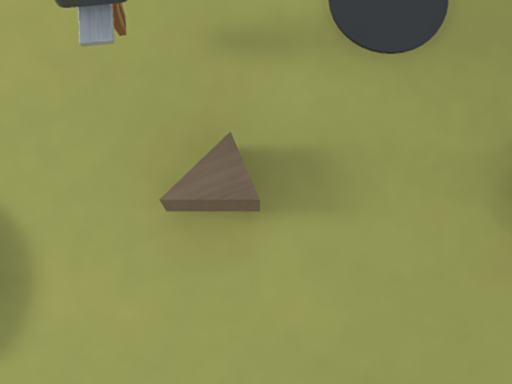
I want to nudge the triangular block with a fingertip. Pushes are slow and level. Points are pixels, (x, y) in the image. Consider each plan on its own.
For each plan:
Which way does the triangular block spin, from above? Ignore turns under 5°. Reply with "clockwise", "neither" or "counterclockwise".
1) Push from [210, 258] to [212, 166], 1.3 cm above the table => clockwise
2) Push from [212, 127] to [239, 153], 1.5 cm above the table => clockwise
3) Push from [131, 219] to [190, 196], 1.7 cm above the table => neither
